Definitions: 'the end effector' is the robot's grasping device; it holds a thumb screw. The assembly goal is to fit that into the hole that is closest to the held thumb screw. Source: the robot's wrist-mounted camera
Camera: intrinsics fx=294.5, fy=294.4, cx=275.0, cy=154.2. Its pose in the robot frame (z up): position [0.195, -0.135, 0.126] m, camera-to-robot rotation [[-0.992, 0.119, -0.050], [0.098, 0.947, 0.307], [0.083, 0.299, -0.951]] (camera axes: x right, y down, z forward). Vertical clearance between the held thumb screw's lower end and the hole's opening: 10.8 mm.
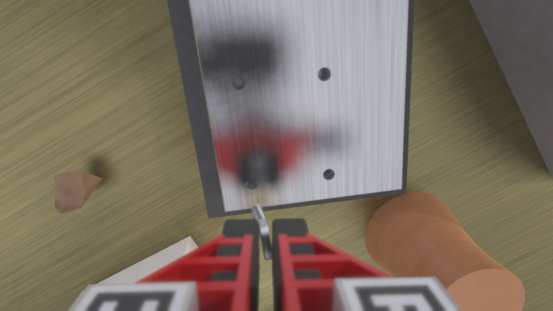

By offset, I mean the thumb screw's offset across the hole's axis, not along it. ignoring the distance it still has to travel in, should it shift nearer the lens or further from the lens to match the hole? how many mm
nearer the lens, 4.9 mm

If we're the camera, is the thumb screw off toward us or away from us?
away from us

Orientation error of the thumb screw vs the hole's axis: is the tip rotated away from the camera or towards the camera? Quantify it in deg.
towards, 1.3°

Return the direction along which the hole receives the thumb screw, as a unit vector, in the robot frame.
[0.00, 0.00, -1.00]

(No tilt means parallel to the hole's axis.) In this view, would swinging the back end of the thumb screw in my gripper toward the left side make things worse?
No

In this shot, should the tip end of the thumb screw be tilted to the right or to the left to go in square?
It should be tilted to the right.

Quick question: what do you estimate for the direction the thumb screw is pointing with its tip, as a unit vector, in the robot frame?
[0.11, -0.03, -0.99]

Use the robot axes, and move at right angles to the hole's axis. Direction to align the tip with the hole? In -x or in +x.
+x
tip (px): (256, 209)
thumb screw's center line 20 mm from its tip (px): (266, 243)
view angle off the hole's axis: 23.1°
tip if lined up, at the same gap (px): (252, 196)
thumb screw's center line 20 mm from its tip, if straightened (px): (258, 242)
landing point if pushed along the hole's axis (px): (256, 195)
